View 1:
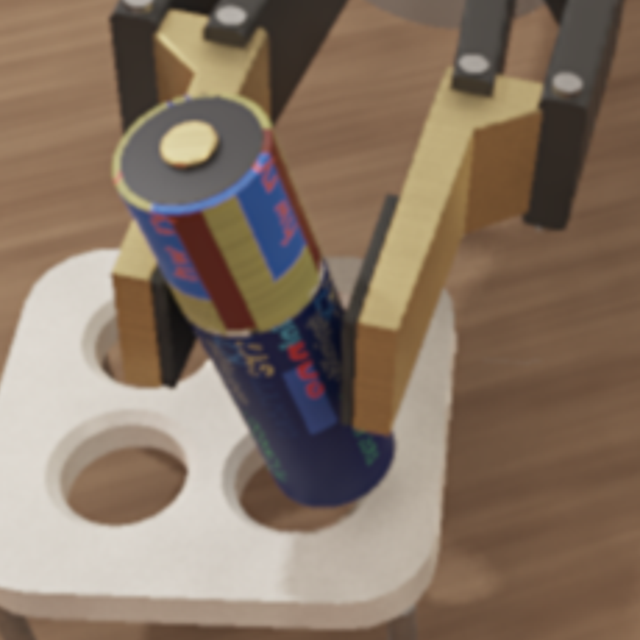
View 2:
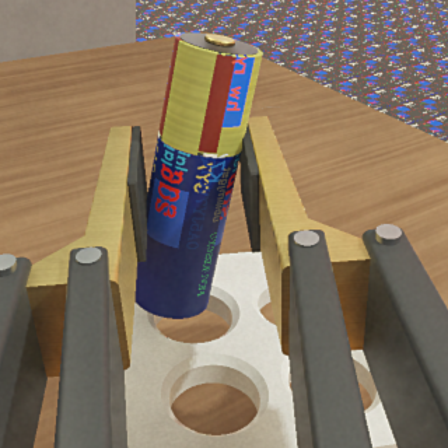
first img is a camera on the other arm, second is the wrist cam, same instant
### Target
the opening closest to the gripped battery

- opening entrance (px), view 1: (297, 474)
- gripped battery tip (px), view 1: (334, 455)
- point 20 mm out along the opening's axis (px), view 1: (284, 397)
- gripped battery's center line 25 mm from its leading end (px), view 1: (291, 363)
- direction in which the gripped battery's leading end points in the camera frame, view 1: [0.15, 0.53, 0.83]
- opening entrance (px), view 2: (193, 311)
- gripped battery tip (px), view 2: (169, 296)
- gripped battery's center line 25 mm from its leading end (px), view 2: (185, 213)
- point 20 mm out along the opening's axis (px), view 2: (195, 250)
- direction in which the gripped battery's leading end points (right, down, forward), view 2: [-0.19, 0.93, 0.32]
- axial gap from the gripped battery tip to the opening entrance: 0.56 cm
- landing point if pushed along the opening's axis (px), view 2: (169, 313)
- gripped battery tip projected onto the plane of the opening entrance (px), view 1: (337, 475)

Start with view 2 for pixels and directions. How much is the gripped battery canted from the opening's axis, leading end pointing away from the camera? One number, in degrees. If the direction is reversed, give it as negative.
-6

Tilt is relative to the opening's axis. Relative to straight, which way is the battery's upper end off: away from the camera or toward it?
Its upper end is off away from the camera.

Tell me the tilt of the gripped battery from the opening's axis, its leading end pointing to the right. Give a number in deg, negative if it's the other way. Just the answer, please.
-9

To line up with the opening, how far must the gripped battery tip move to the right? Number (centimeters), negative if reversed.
0.66

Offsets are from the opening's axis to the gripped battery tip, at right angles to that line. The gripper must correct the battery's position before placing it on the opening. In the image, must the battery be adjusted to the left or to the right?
To the right

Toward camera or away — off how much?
1.1 mm toward the camera.
